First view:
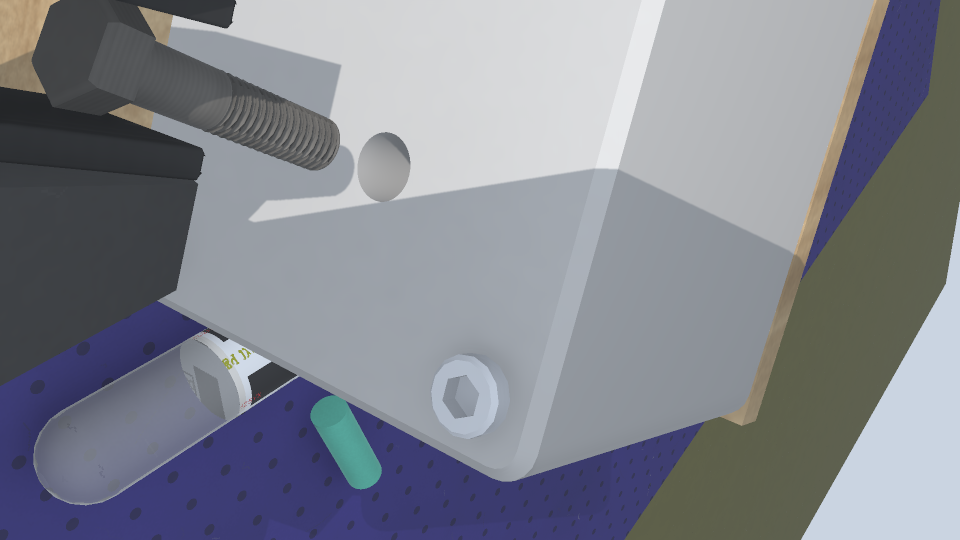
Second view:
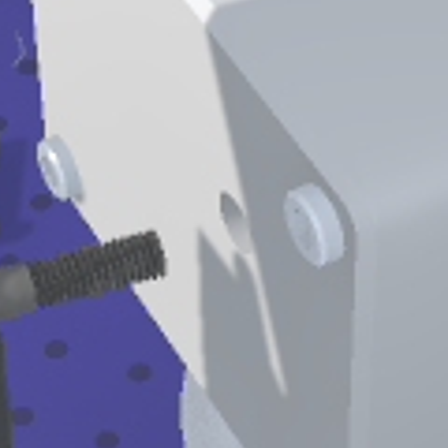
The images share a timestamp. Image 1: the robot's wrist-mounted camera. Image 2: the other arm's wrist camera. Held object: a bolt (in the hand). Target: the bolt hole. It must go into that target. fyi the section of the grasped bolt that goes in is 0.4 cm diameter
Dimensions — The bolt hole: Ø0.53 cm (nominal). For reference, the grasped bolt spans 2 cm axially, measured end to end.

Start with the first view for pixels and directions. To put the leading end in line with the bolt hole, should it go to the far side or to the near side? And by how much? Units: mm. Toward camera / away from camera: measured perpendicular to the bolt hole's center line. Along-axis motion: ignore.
near side, 0.7 mm
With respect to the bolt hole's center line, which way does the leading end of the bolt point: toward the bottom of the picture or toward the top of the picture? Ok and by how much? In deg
down, 10°
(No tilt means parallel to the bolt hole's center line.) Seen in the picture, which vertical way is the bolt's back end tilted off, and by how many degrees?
Up, 10°
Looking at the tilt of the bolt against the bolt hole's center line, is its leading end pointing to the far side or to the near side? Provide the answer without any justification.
far side
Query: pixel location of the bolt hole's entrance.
(383, 167)
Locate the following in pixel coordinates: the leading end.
(319, 144)
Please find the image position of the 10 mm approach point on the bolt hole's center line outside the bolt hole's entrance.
(285, 153)
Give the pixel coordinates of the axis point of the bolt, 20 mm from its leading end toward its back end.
(76, 44)
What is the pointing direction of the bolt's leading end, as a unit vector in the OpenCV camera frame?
[0.52, 0.16, 0.84]
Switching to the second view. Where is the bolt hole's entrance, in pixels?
(235, 223)
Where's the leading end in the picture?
(159, 252)
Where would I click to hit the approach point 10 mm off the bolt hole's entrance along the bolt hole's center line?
(121, 271)
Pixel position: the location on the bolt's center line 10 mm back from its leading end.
(34, 285)
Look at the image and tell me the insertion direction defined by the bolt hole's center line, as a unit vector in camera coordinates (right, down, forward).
[0.87, -0.38, 0.31]
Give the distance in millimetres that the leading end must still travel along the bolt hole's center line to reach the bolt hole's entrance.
6.3 mm
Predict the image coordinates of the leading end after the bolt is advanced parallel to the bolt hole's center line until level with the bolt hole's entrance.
(230, 223)
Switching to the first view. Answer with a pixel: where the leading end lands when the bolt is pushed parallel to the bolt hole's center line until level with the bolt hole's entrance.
(378, 153)
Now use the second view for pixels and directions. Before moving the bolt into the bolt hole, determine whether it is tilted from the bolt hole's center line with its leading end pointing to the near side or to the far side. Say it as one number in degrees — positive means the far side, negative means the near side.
-6
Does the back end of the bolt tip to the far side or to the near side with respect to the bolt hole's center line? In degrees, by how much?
far side, 6°
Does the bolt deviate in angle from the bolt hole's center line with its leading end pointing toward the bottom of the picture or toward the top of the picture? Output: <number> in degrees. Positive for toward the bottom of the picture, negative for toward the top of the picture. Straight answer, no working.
8
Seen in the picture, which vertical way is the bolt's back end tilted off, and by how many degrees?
Up, 8°
